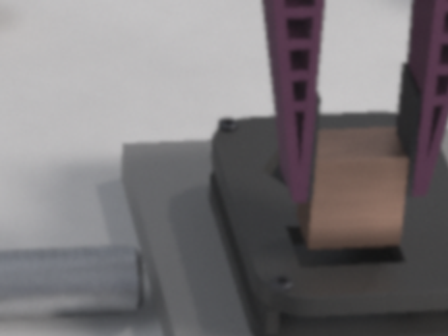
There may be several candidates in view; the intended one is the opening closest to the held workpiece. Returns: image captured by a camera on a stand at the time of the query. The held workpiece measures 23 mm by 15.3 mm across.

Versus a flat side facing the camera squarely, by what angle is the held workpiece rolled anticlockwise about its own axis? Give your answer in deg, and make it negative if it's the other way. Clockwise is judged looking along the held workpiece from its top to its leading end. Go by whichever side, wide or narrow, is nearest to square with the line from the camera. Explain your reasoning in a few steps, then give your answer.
Across its leading end, its midline runs from (304, 233) to (391, 229)
Square to the camera, that would run from (303, 227) to (392, 235)
So it's rolled about 15° anticlockwise
Final answer: +15

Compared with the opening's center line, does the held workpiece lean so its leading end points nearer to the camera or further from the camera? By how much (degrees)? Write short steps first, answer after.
If it were straight, the held workpiece would be seen about 58° from end-on
It's seen about 58° from end-on
Its top leans 58 - 58 = 0°
Final answer: 0 deg

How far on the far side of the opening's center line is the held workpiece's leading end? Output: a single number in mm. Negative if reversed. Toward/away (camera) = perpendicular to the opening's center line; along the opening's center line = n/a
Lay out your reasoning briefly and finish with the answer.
Leading end at (347, 231), opening at (345, 244)
Gap along the axis ≈ 4.3 mm
Pushed straight in, it lands at (346, 246)
Its miss has a component of 1.9 px nearer to the camera
Scale that way ≈ 2.15 px/mm
Offset = 1.9 / 2.15 = 0.9 mm
Final answer: -0.9
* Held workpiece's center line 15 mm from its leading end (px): (352, 180)
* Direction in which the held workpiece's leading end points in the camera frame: [-0.03, 0.85, 0.53]
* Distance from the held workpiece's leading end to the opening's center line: 0.9 mm
